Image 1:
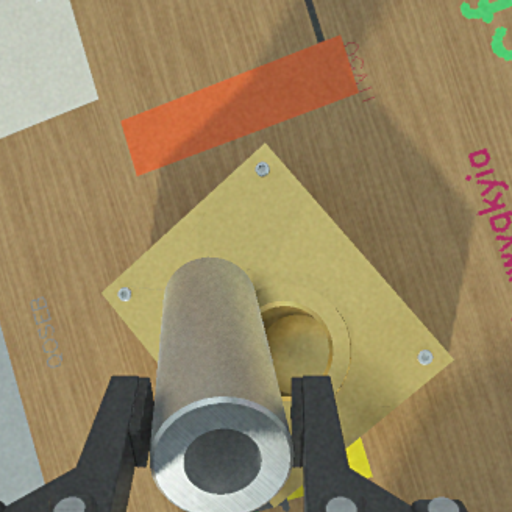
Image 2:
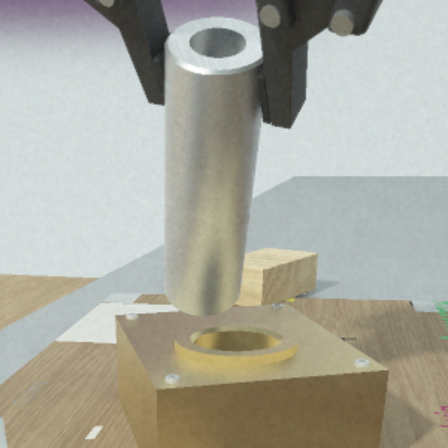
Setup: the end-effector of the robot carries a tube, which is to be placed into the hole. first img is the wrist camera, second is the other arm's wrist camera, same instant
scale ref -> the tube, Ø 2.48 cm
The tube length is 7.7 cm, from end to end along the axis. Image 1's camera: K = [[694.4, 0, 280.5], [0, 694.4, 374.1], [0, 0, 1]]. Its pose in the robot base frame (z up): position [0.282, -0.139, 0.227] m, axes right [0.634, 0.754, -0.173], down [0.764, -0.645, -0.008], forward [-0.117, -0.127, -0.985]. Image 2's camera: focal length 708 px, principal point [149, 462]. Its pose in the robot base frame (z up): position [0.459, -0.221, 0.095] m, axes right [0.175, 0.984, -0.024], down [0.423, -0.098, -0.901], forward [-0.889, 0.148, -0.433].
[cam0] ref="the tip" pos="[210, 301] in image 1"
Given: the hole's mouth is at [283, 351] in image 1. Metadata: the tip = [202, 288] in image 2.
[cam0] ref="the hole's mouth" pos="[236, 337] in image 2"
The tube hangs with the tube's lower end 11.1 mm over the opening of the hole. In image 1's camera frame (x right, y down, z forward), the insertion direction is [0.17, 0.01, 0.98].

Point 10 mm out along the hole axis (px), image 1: [276, 349]
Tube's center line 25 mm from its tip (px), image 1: [213, 339]
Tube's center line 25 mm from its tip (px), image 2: [206, 225]
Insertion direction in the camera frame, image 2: [0.02, 0.90, 0.43]
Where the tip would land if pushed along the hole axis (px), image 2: [202, 321]
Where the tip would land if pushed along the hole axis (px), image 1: [220, 305]
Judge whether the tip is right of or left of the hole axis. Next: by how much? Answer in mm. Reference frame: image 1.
18.0 mm left
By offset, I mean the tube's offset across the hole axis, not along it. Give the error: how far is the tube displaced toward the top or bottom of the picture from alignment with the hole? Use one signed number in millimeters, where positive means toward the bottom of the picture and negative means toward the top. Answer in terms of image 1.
-13.0 mm
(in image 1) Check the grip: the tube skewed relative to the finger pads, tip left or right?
Left
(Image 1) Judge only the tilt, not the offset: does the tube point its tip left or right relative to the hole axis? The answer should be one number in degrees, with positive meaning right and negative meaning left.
-16
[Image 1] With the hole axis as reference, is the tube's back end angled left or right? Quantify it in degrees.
16° right
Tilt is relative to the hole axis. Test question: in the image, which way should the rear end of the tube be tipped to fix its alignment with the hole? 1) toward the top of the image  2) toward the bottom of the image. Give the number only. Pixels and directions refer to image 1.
1
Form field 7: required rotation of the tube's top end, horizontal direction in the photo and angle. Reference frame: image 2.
Left, 3°
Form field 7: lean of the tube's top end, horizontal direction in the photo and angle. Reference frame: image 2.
Right, 3°
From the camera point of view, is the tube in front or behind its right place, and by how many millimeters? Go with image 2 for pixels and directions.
Behind, 19.4 mm
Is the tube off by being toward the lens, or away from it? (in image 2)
Away from the lens, 19.4 mm.
